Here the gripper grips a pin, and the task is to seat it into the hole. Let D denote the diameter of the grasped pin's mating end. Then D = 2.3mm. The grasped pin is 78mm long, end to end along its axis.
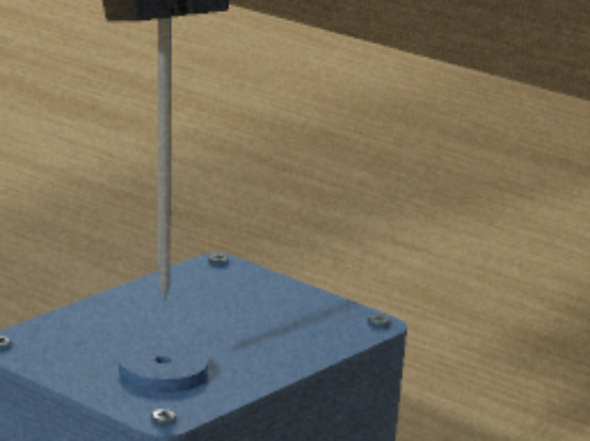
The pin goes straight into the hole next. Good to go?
Yes. It's lined up and straight, so guide it straight in.

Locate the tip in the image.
(164, 301)

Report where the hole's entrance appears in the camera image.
(163, 359)

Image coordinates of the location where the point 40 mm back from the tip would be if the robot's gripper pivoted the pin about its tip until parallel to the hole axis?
(168, 69)

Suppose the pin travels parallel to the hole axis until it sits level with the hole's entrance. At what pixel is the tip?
(163, 359)

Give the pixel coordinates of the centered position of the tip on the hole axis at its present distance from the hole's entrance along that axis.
(164, 301)
